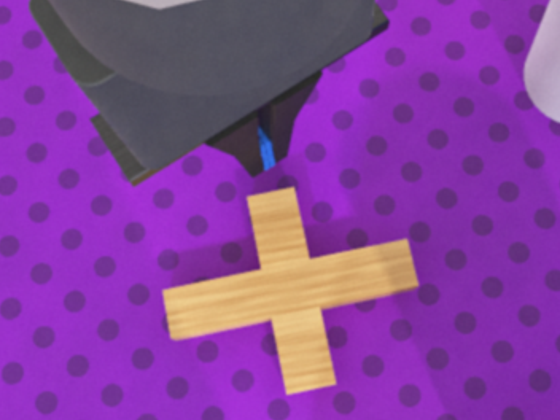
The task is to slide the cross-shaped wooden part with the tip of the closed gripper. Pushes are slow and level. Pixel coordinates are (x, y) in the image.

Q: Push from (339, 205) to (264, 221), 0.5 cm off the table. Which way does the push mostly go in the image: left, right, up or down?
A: left

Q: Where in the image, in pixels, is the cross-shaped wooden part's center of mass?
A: (291, 290)

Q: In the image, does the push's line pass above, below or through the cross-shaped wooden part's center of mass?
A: Above it

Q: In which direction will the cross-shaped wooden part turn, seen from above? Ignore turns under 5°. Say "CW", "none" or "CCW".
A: CCW
